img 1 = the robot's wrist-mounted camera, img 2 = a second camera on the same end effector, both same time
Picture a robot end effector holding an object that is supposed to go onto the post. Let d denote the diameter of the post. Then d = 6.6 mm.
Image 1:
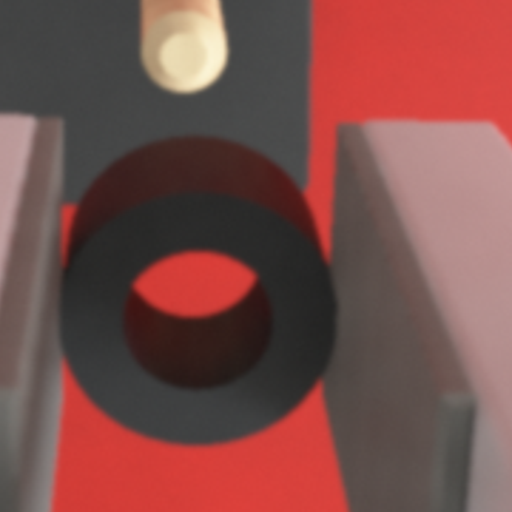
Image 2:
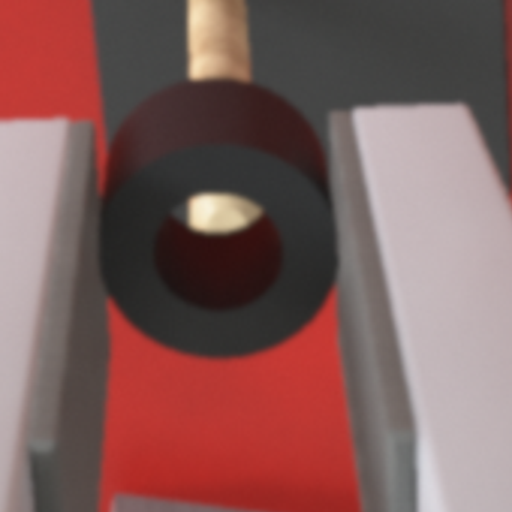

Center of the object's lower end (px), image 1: (192, 253)
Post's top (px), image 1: (184, 56)
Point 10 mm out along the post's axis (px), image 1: (187, 95)
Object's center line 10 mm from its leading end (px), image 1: (197, 314)
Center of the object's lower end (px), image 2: (215, 177)
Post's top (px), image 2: (226, 226)
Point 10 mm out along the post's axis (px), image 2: (229, 291)
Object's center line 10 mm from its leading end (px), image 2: (218, 244)
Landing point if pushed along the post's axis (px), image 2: (213, 111)
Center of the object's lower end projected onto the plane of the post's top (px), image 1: (188, 196)
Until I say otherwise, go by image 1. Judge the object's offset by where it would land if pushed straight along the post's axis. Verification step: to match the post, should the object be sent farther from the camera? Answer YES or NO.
NO
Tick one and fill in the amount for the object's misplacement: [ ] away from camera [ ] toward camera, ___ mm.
Away from camera, 12 mm
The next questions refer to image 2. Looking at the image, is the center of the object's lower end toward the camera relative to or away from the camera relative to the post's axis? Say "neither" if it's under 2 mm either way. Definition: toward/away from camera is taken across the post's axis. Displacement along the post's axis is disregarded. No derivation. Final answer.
Toward
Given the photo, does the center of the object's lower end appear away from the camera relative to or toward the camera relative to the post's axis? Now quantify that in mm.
Toward, 12 mm
